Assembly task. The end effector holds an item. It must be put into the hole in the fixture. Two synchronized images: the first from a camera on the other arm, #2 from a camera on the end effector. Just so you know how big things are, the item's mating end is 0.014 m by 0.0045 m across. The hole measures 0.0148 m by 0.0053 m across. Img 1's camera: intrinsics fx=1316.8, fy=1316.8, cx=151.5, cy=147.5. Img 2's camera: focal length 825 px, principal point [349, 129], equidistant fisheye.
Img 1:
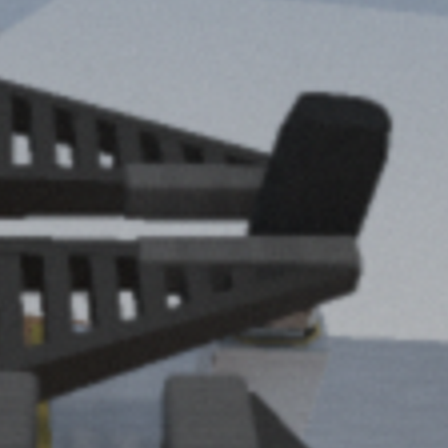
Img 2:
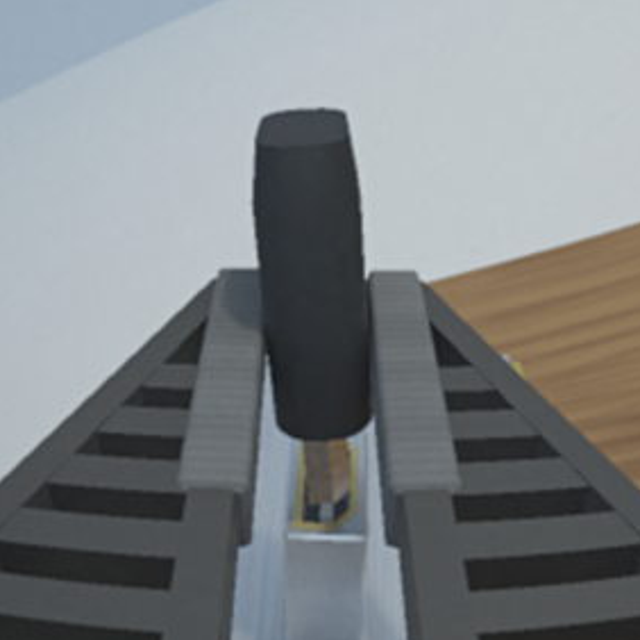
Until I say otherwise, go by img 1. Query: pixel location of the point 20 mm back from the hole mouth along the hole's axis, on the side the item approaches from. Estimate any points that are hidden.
[297, 235]
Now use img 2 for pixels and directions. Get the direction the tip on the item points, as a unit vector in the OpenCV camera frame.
[0.05, 0.96, 0.26]
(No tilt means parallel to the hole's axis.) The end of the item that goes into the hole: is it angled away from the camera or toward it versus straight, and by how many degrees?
Toward the camera, 4°
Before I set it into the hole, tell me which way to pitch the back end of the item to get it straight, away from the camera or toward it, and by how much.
Toward the camera by 4°
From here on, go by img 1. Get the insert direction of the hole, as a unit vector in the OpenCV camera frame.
[-0.15, 0.78, 0.61]
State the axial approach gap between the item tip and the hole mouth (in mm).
2.2
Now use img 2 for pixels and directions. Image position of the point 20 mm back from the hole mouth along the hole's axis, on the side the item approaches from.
[331, 336]
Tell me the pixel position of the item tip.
[329, 465]
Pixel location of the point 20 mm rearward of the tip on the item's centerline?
[316, 311]
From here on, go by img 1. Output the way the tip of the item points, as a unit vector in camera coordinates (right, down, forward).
[-0.21, 0.82, 0.53]
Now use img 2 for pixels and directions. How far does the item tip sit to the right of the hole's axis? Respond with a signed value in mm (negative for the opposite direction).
0.1
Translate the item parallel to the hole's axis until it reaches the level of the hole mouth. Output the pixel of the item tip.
[329, 478]
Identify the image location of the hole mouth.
[327, 478]
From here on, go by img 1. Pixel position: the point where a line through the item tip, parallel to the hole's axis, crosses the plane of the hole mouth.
[270, 328]
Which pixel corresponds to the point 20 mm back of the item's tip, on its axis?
[307, 218]
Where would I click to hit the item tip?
[273, 318]
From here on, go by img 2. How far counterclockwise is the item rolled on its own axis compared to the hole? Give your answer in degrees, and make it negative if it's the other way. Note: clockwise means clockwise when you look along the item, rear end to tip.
2
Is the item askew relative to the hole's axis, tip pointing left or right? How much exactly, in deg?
5 deg right
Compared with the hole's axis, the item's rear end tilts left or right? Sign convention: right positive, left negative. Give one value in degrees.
-5
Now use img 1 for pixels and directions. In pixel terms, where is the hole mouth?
[270, 327]
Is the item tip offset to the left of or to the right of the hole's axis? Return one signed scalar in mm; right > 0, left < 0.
0.0
